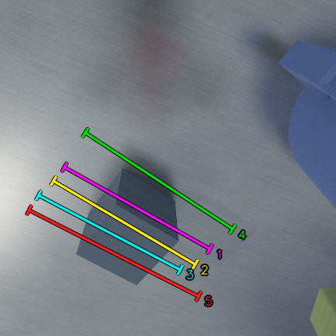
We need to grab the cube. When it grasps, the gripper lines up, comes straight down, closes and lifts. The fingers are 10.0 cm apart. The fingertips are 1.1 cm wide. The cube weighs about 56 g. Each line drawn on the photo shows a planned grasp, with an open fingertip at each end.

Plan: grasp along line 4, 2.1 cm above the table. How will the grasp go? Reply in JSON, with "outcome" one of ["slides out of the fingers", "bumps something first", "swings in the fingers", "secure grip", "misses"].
{"outcome": "misses"}
